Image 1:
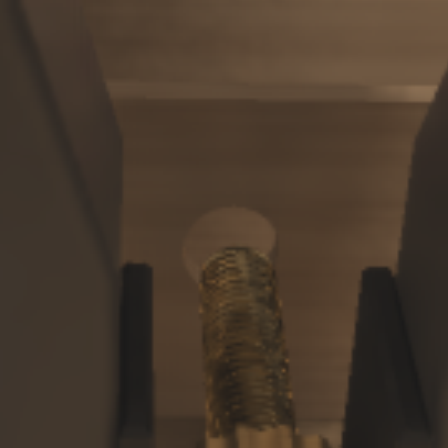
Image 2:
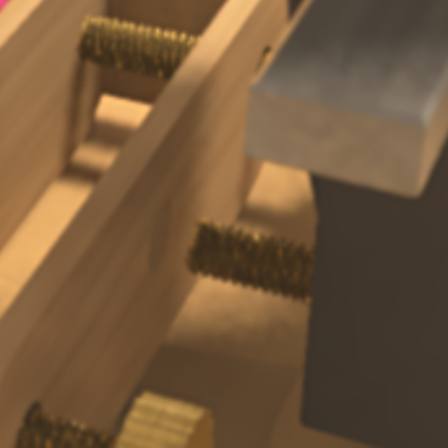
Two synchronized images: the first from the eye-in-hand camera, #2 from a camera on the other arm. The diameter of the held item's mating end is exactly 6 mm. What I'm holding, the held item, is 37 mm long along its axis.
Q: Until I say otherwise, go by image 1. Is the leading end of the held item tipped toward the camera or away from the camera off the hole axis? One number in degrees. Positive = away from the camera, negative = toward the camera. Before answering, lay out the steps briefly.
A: If it were straight, the held item would be seen about 28° from end-on
It's seen about 28° from end-on
Its back end leans 28 - 28 = 0°
So: 0
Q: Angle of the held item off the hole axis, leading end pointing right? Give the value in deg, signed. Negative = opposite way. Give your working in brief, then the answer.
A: Leading end at (237, 278)
20 mm back along its center line: (250, 420)
If it were straight, that would be at (251, 419)
The difference has a component of 0.6 px left
At about 14.87 px/mm, that's 0.6 / 14.87 = 0.0 mm
Its back end leans asin(0.0 / 20) = 0° that way
So: 0
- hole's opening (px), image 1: (230, 250)
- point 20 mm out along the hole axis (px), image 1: (243, 385)
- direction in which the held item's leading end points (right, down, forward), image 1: [0.01, -0.65, 0.76]
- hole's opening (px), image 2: (160, 235)
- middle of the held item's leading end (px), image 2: (194, 245)
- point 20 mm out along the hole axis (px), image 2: (351, 284)
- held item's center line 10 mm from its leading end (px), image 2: (289, 270)
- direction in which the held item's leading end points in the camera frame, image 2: [-0.90, -0.18, 0.39]
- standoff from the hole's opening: 3.6 mm
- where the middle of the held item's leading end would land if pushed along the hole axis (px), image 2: (161, 237)
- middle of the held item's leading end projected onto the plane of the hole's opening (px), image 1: (235, 256)
